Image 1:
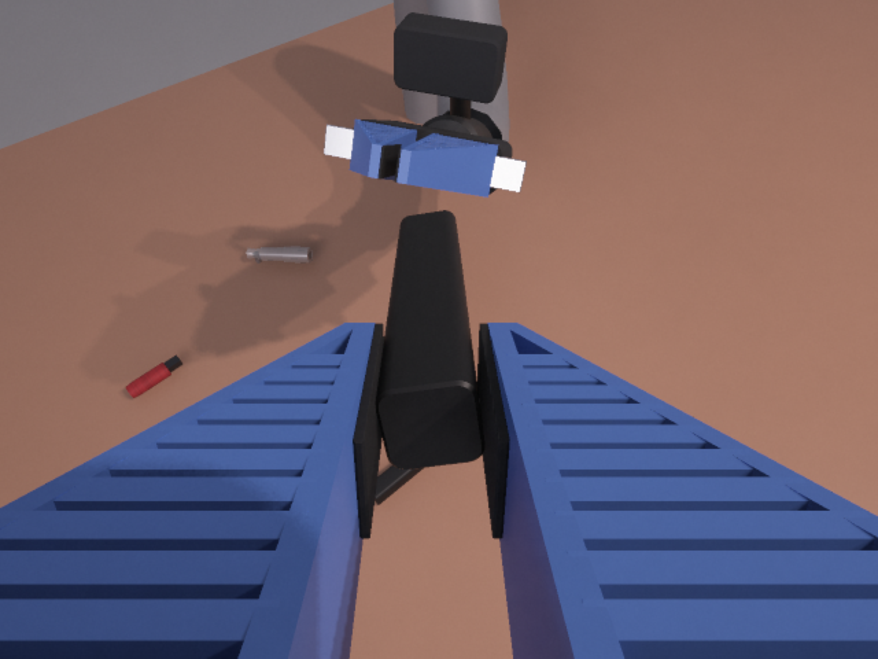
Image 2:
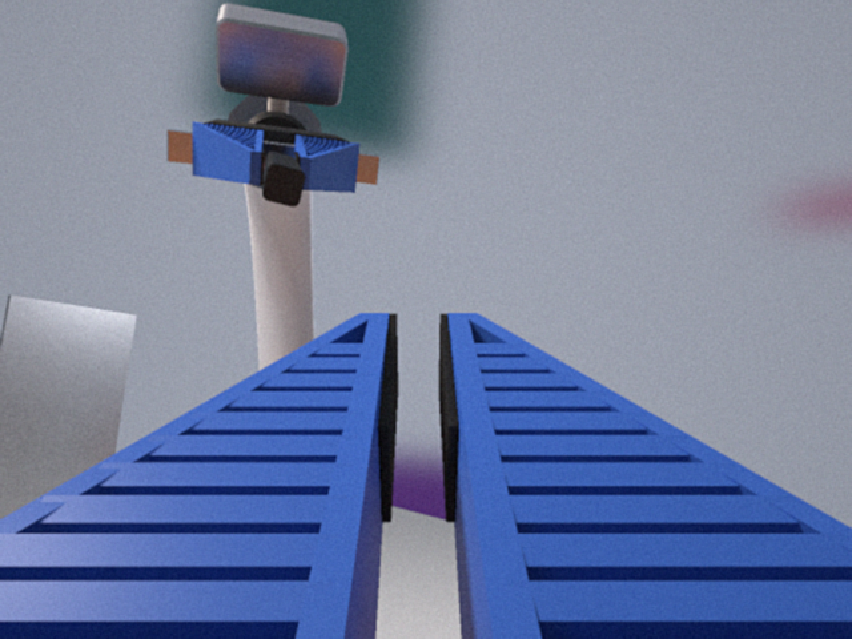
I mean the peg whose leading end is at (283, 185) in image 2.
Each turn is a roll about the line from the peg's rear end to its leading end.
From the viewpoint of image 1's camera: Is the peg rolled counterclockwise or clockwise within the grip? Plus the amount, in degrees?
Counterclockwise, 9 degrees
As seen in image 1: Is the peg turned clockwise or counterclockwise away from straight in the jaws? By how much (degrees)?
Counterclockwise, 9 degrees
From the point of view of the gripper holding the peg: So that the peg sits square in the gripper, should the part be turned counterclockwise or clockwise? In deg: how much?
Clockwise, 9 degrees
